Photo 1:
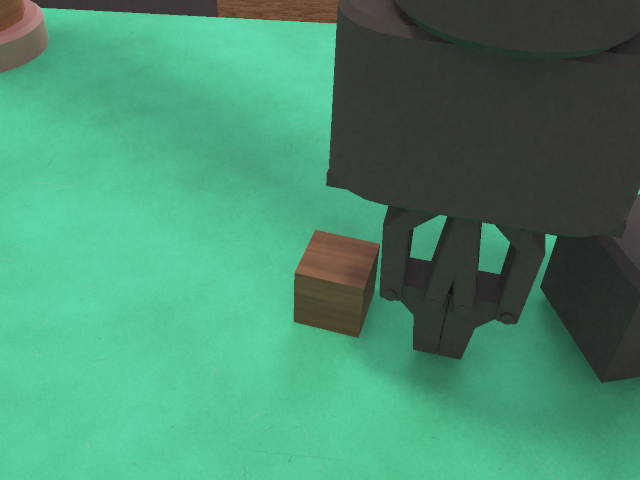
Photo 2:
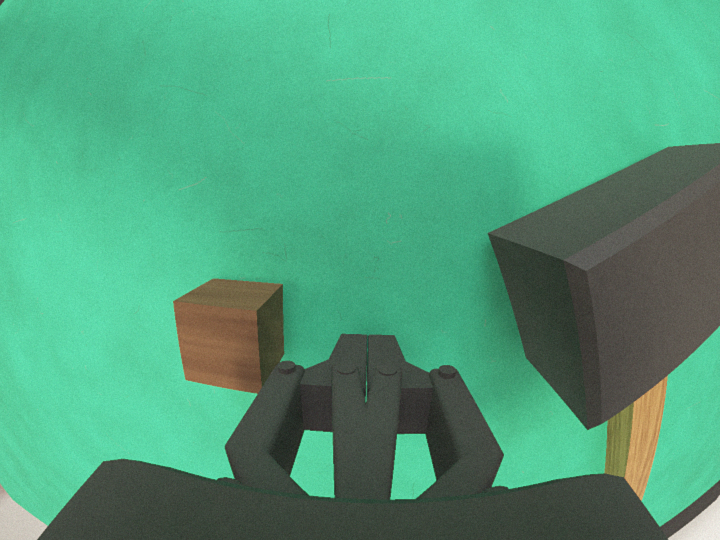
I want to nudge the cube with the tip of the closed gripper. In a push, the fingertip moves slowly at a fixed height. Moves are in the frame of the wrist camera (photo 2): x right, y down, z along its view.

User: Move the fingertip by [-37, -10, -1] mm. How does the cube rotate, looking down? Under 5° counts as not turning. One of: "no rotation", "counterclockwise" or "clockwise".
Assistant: no rotation
